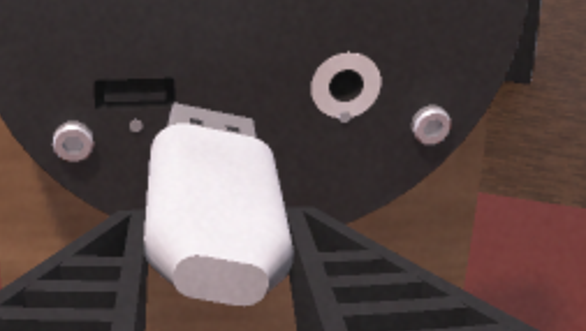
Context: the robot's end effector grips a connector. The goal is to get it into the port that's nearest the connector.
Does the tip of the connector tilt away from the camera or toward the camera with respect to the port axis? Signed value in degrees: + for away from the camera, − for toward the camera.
4
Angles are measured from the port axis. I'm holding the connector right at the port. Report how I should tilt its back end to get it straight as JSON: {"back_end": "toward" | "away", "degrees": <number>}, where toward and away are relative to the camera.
{"back_end": "away", "degrees": 4}
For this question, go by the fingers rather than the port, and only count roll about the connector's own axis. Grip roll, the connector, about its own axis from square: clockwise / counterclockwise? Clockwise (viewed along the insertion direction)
clockwise
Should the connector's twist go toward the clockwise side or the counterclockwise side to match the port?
counterclockwise
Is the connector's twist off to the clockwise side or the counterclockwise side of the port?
clockwise
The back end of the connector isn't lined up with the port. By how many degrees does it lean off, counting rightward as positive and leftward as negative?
-3°
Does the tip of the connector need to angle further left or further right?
Further left
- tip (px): [209, 124]
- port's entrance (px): [134, 94]
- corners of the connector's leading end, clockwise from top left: [173, 101], [253, 118], [246, 145], [166, 129]
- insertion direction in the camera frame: [-0.05, -0.28, 0.96]
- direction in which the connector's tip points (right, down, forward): [0.01, -0.22, 0.97]
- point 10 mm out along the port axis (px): [135, 122]
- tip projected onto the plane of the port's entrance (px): [203, 91]
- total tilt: 5 degrees
